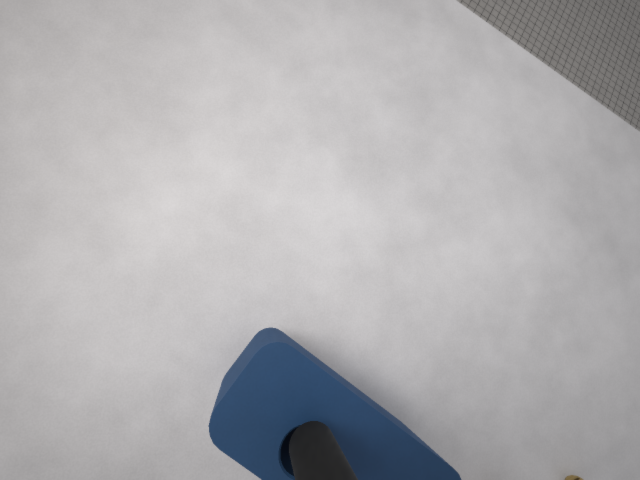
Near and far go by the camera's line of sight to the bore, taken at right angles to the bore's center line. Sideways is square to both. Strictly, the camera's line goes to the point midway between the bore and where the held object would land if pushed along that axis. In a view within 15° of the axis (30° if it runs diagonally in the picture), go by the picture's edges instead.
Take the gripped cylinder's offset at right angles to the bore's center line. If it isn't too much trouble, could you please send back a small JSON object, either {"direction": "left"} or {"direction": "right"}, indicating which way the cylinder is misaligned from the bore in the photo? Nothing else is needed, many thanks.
{"direction": "right"}

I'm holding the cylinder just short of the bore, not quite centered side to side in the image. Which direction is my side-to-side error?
Rightward.

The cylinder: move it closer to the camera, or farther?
Farther

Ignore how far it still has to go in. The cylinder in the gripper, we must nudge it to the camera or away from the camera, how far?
Away from the camera, 1.8 mm.
